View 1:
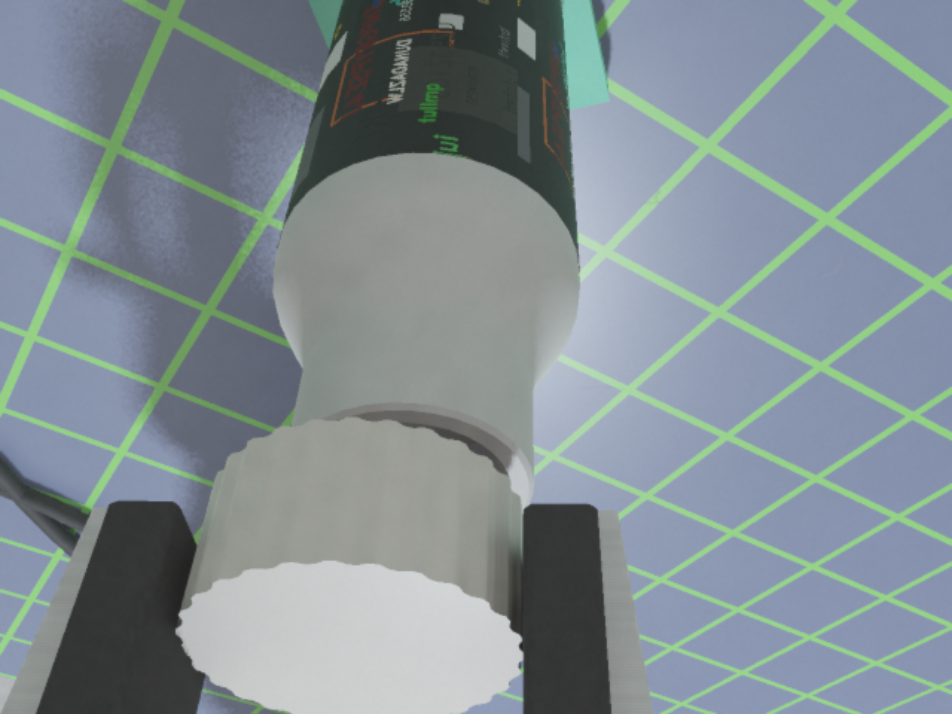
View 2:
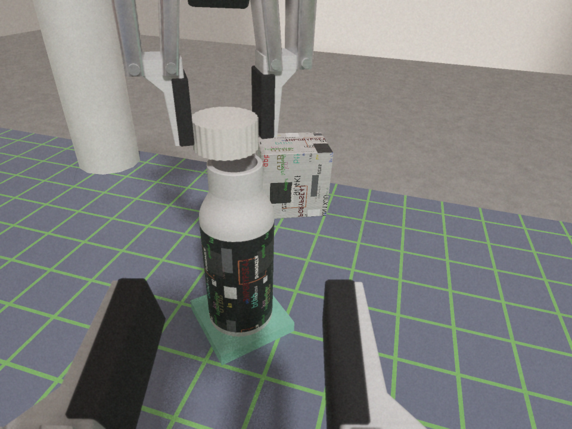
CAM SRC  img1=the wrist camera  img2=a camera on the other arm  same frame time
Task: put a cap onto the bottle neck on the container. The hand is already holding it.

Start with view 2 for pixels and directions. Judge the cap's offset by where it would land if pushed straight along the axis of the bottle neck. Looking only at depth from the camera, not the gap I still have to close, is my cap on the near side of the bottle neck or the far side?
It's on the far side.
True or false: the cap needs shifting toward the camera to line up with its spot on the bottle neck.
True
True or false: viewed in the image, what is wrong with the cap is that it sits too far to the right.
False
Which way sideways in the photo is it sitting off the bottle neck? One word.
left
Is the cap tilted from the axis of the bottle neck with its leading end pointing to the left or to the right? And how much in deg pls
0.0 degrees
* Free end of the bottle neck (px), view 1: (408, 487)
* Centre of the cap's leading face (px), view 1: (369, 516)
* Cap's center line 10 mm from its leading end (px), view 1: (358, 599)
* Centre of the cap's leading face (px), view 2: (226, 146)
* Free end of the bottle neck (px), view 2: (234, 161)
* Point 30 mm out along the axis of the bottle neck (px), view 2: (232, 105)
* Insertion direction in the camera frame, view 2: [-0.03, 0.83, 0.55]
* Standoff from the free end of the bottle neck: 7 mm
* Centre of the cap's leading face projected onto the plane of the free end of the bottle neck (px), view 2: (226, 158)
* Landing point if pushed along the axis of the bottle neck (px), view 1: (375, 464)
